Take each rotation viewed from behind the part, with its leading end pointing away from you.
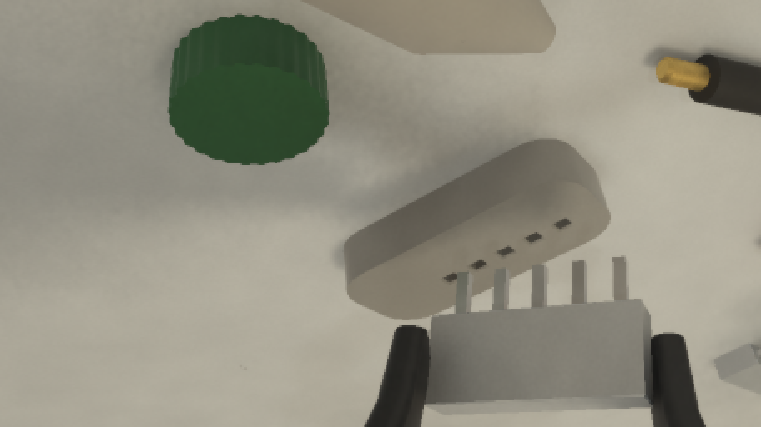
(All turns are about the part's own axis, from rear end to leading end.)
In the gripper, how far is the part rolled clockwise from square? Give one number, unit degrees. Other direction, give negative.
-18

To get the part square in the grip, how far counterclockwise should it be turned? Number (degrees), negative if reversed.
-18

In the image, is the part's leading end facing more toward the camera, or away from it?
Away
